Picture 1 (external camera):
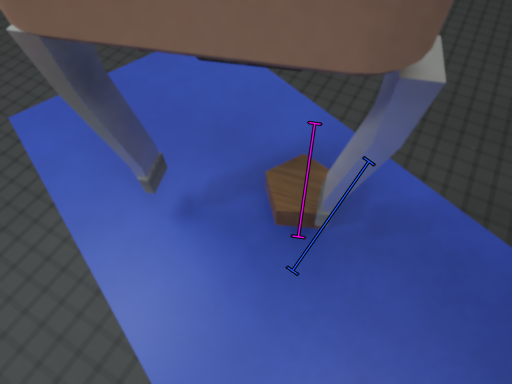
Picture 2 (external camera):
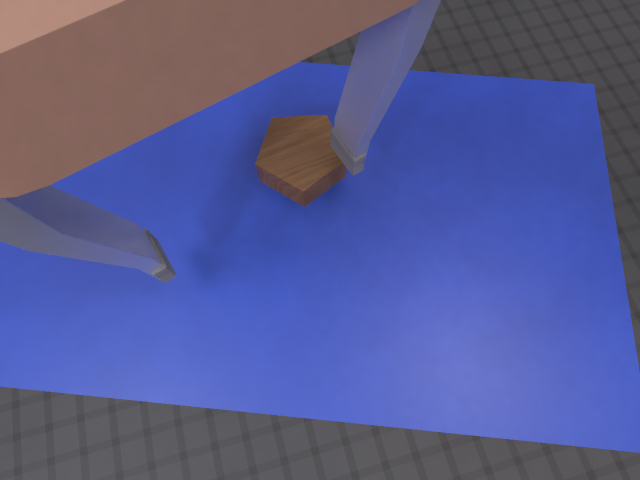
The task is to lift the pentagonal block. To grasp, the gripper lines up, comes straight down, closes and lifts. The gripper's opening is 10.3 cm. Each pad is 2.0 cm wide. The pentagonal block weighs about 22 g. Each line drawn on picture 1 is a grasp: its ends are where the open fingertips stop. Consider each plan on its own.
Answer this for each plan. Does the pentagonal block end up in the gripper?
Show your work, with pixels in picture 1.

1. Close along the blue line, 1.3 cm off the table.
Open fingertips: (292, 270) and (369, 161)
Way in: clear.
The fingers overlap it by 0.8 cm from their tips.
Width at the pads: 3.5 cm
Once gripped, the pads press on it about 20° from head-on.
Weight: about 22 g
Center of mass: (301, 192), 2.1 cm horizontally from the middle of where it's gripped
The pads can hold that.
Answer: Yes.

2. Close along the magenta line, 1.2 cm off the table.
Open fingertips: (298, 236) and (314, 123)
Way in: clear.
The fingers overlap it by 0.9 cm from their tips.
Width at the pads: 4.9 cm
Once gripped, the pads press on it head-on.
Weight: about 22 g
Center of mass: (301, 192), 0.2 cm horizontally from the middle of where it's gripped
The pads can hold that.
Answer: Yes.
